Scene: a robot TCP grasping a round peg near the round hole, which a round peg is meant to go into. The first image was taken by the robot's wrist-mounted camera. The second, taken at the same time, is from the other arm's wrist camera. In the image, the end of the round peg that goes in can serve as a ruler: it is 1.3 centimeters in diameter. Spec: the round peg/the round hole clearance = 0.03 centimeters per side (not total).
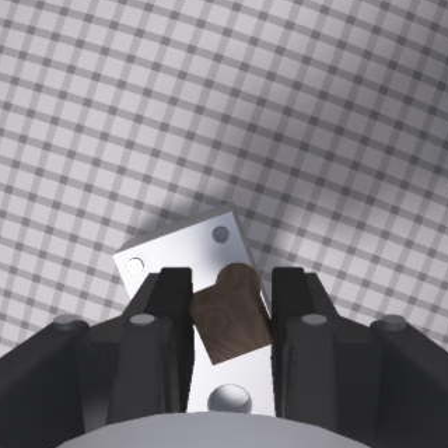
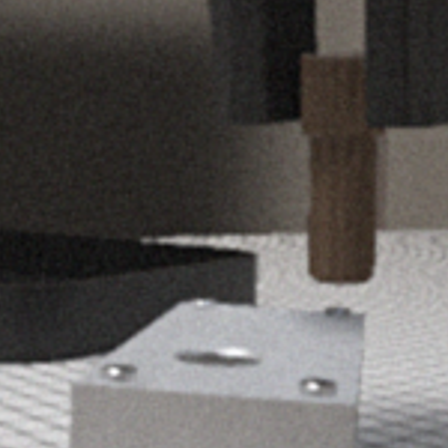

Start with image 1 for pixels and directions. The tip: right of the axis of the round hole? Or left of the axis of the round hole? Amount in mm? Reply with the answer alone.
Right, 1.2 mm
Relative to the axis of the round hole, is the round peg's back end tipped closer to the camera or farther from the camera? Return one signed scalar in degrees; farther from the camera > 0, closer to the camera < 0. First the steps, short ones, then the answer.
Tip at x=238, y=283
30 mm back along its center line: x=233, y=311
If it were straight, that would be at x=237, y=312
The difference has a component of 1.0 px closer to the camera
At about 3.87 px/mm, that's 1.0 / 3.87 = 0.3 mm
Its back end leans asin(0.3 / 30) = 1° that way, so its tip points farther from the camera
So: -1
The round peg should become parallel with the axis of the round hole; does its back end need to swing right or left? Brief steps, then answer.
Tip at x=238, y=283
30 mm back along its center line: x=233, y=311
If it were straight, that would be at x=237, y=312
The difference has a component of 4.5 px left
At about 4.04 px/mm, that's 4.5 / 4.04 = 1.1 mm
Its back end leans asin(1.1 / 30) = 2° that way, so its tip points right
So: Right
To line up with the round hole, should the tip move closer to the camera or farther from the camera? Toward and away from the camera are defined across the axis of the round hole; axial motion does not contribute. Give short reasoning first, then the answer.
Image 1: tip at x=238, y=283, round hole at x=229, y=404
Image 2: tip at x=341, y=282, round hole at x=219, y=357
Let g be the gap along the axis, d the offset away from image 1's camera, and s the offset to the right in image 1
s ≈ 1.2 mm
In image 1 it looks -35.5 mm out along the axis: 0.42 g + 0.91 d - 0.01 s = -35.5
In image 2 it looks 15.2 mm out along the axis: 0.98 g - 0.16 d - 0.09 s = 15.2
Solving: g = 8.6 mm, d = -43.0 mm
So: Farther
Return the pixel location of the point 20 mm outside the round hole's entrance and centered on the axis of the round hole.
x=228, y=433
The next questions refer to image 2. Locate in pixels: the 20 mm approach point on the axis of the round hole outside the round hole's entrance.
x=225, y=230
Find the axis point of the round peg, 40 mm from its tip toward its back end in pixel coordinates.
x=342, y=71
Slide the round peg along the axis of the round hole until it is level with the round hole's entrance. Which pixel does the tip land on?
x=338, y=326
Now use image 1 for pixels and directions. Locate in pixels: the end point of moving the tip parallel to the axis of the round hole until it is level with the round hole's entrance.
x=238, y=276
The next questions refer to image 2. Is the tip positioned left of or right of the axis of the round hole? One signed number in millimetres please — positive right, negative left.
20.4
